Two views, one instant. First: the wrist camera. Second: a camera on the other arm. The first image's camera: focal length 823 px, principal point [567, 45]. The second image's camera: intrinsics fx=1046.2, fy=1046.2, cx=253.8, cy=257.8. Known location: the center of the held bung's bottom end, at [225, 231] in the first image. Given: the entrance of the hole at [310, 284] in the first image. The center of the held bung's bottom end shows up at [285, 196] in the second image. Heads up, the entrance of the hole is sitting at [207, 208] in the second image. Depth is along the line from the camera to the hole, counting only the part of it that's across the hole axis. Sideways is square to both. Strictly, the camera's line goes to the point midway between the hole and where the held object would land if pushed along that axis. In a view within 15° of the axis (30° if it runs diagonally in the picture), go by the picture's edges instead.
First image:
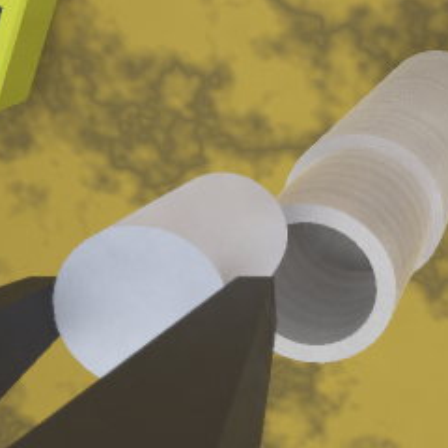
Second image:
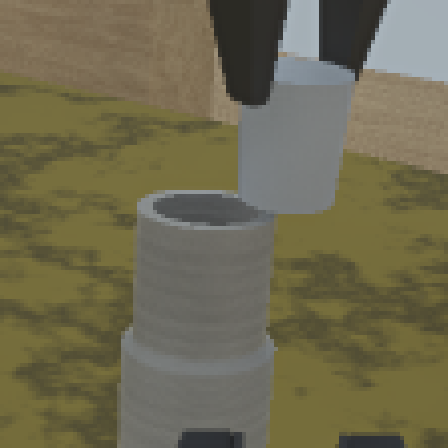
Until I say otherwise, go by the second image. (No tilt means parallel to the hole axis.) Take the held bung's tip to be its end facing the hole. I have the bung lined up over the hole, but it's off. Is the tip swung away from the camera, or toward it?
Away from the camera.
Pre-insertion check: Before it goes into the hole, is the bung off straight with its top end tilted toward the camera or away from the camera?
Its top end is tilted 4.0° toward the camera.
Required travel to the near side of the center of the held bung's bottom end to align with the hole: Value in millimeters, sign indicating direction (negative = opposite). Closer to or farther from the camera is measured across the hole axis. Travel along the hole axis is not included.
2
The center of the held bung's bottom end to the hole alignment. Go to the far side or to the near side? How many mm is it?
near side, 2 mm
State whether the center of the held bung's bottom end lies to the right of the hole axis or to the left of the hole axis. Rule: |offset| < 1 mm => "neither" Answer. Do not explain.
right
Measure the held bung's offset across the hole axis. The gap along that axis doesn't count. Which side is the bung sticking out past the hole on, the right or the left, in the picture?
right
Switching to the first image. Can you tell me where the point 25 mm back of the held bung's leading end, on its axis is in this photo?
[144, 306]
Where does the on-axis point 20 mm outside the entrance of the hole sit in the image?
[259, 355]
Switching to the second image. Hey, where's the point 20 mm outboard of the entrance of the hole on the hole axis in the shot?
[213, 109]
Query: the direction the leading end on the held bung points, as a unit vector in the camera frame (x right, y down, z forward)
[-0.08, 0.91, 0.40]
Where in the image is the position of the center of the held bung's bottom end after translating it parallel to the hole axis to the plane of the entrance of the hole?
[284, 211]
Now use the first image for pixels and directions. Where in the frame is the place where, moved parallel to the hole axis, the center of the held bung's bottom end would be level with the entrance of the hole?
[234, 223]
